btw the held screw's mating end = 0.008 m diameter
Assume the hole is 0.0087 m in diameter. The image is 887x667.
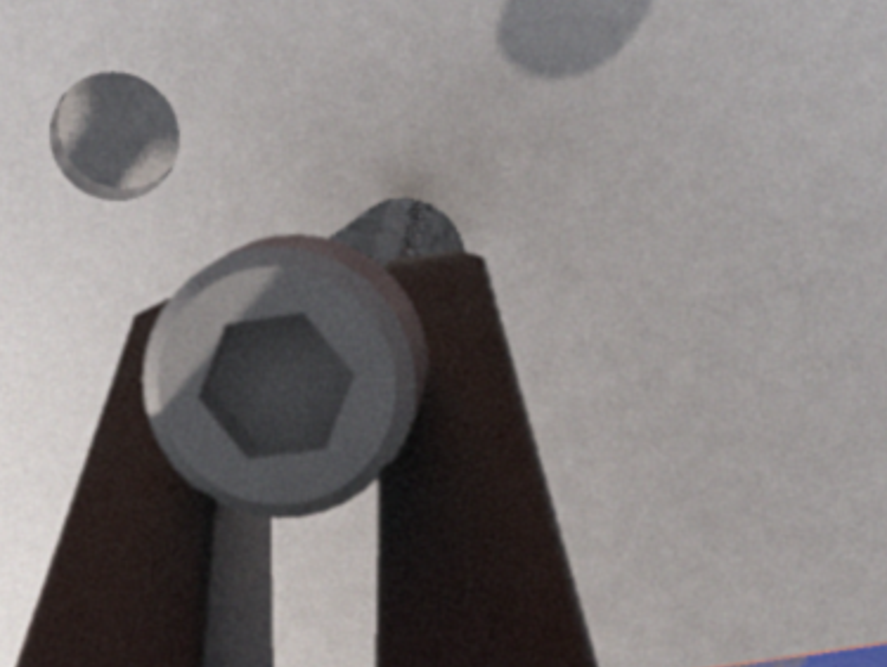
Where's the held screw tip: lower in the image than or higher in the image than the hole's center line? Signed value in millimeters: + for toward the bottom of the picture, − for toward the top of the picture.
6
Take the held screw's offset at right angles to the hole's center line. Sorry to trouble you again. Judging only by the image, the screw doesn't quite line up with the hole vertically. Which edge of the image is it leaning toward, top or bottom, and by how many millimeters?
Bottom, 6 mm
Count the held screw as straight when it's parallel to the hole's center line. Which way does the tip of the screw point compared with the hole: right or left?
Right
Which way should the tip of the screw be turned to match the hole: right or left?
Left
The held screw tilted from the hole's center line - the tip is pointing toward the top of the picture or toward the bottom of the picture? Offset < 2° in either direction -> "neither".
down
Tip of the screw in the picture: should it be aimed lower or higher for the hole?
higher
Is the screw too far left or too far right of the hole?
right
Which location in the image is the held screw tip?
[405, 257]
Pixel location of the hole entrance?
[114, 136]
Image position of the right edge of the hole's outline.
[179, 137]
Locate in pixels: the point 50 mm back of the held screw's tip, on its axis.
[290, 372]
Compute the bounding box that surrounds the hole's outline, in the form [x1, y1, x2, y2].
[49, 71, 179, 201]
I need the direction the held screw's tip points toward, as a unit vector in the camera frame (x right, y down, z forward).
[0.14, -0.18, 0.97]
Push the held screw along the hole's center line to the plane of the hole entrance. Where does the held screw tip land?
[408, 230]
